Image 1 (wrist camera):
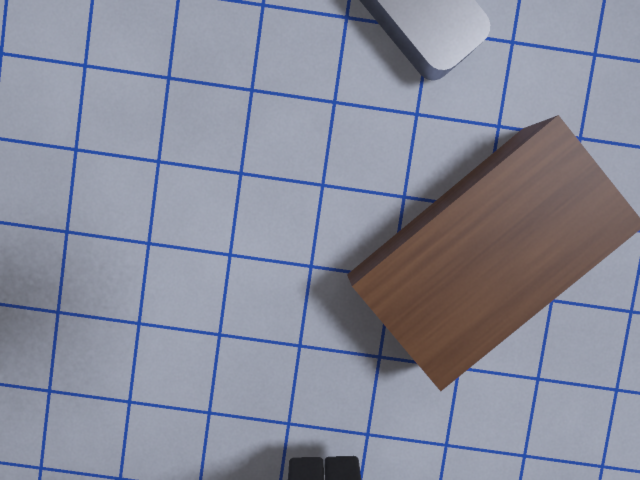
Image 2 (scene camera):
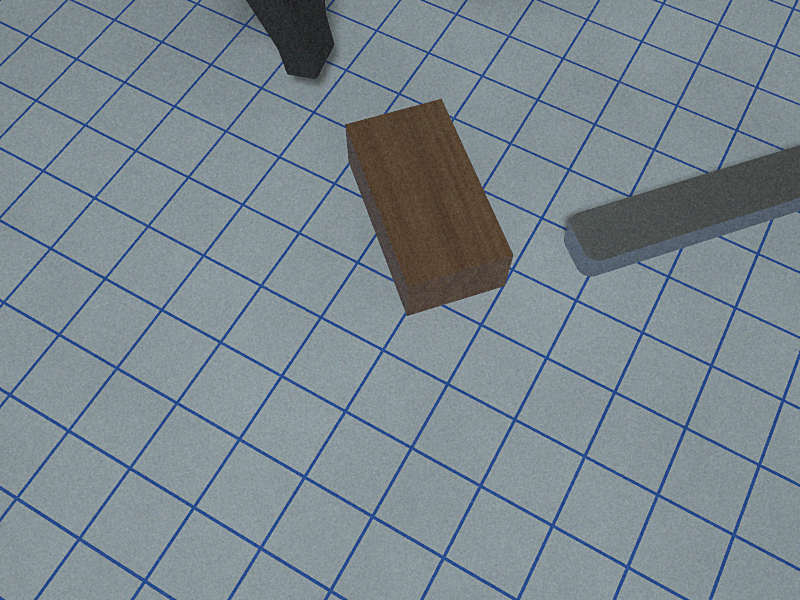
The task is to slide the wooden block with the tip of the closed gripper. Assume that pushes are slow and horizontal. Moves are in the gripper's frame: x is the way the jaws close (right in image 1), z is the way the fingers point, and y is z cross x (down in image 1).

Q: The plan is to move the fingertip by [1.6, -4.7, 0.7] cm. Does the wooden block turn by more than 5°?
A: Yes

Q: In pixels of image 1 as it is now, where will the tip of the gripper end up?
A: [385, 289]

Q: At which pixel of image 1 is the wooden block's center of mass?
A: [484, 251]

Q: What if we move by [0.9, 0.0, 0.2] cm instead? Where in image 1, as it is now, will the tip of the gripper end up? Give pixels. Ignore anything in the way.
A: [360, 469]

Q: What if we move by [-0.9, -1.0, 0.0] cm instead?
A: [287, 441]

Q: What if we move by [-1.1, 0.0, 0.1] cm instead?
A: [279, 474]

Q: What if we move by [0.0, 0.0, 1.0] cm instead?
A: [323, 452]
